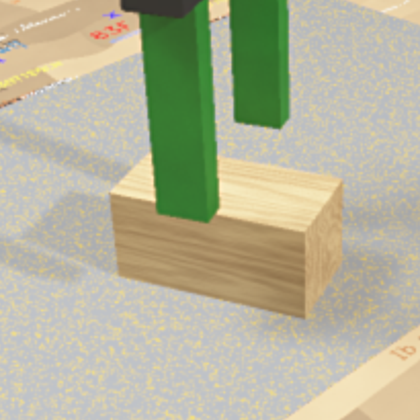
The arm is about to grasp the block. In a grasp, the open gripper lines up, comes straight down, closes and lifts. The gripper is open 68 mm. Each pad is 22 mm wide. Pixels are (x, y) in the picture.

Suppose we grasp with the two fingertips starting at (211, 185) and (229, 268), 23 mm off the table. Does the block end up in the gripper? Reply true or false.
true
